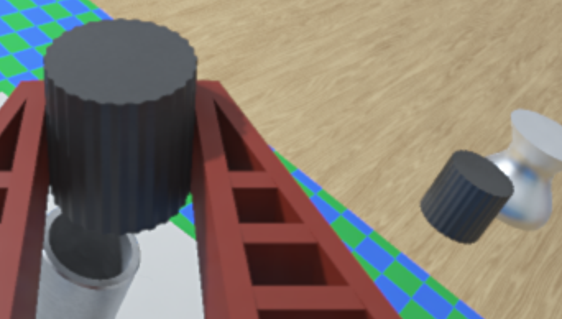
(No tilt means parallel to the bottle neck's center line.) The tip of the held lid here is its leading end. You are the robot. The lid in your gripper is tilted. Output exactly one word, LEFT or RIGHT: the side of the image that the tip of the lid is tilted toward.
RIGHT
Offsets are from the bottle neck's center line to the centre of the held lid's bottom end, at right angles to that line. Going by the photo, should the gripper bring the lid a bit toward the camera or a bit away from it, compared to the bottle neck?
A bit toward the camera, 0.6 mm.
